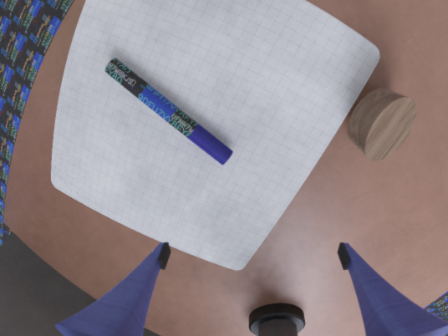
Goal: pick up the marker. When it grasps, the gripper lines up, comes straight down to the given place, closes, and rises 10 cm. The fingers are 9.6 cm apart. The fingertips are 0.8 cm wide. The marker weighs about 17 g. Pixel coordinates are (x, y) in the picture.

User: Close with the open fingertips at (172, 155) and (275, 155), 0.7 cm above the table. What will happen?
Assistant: It slips out as the fingers close.
